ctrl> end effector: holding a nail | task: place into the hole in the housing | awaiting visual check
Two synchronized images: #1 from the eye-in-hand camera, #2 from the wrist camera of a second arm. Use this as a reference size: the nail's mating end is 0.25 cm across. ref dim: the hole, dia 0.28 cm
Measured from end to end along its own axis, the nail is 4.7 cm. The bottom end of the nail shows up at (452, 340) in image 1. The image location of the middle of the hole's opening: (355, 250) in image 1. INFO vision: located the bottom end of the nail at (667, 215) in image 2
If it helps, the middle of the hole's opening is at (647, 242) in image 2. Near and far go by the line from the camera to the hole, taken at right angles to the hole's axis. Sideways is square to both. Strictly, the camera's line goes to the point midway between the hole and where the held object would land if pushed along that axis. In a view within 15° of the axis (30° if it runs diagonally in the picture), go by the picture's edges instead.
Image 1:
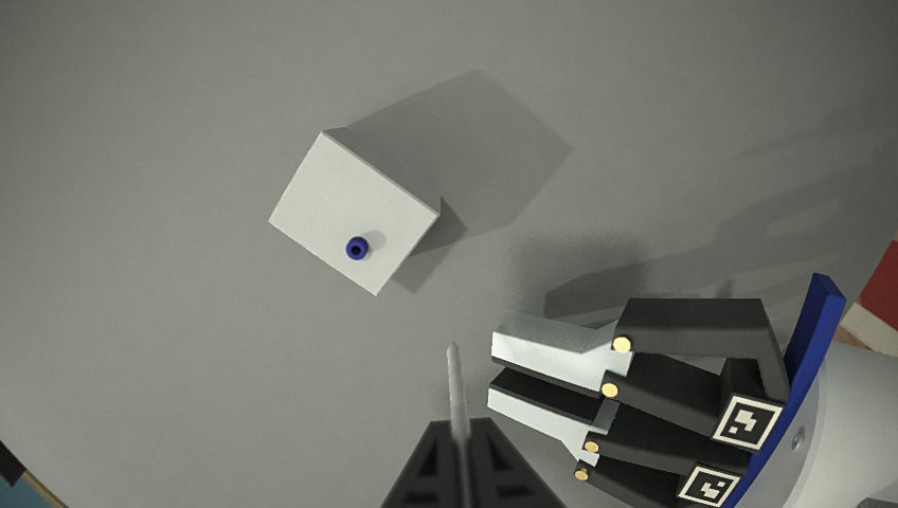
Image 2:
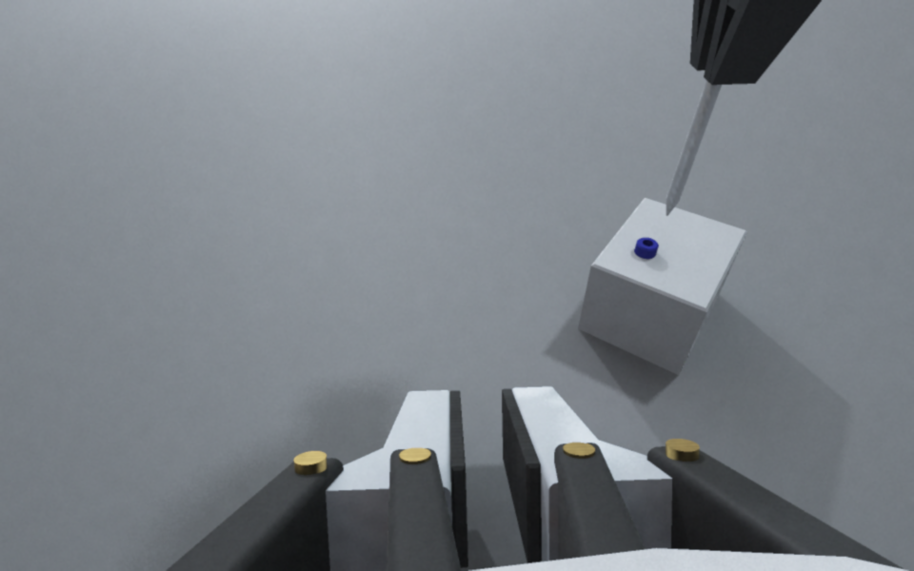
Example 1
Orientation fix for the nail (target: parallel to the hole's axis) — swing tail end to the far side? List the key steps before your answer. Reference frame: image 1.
If it were straight, the nail would be seen about 34° from end-on
It's seen about 32° from end-on
Its tail end leans 34 - 32 = 2° to the near side, so its tip points to the far side
Final answer: Yes

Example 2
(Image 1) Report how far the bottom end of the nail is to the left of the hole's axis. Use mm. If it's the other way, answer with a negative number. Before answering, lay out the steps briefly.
Tip at (452, 340), hole at (355, 250)
Gap along the axis ≈ 26.9 mm
Pushed straight in, it lands at (449, 284)
Its miss has a component of 99.6 px right
Scale that way ≈ 3.82 px/mm
Offset = 99.6 / 3.82 = 26.1 mm
Final answer: -26.1

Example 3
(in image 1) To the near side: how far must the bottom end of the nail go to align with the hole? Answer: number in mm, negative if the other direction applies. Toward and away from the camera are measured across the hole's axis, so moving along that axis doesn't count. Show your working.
Image 1: tip at (452, 340), hole at (355, 250)
Image 2: tip at (667, 215), hole at (647, 242)
Let g be the gap along the axis, d the offset away from image 1's camera, and s the offset to the right in image 1
s ≈ 26.1 mm
In image 1 it looks 6.0 mm out along the axis: 0.4 g + 0.87 d - 0.3 s = 6.0
In image 2 it looks 6.0 mm out along the axis: 0.8 g - 0.12 d - 0.58 s = 6.0
Solving: g = 26.9 mm, d = 3.5 mm
Final answer: 3.5

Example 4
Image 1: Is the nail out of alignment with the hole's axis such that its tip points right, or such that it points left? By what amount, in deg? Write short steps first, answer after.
Tip at (452, 340)
30 mm back along its center line: (462, 451)
If it were straight, that would be at (459, 455)
The difference has a component of 1.6 px right
At about 6.97 px/mm, that's 1.6 / 6.97 = 0.2 mm
Its tail end leans asin(0.2 / 30) = 0° that way
Final answer: 0 degrees

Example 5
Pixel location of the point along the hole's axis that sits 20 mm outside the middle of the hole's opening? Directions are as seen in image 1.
(337, 283)

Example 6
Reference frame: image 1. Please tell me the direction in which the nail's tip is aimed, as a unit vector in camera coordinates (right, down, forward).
[-0.04, -0.33, 0.94]

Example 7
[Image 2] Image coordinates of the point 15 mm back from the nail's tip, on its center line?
(691, 145)

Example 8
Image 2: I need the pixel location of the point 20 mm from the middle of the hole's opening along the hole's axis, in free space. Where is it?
(667, 176)

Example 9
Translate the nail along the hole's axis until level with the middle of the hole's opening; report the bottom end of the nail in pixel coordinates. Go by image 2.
(637, 311)
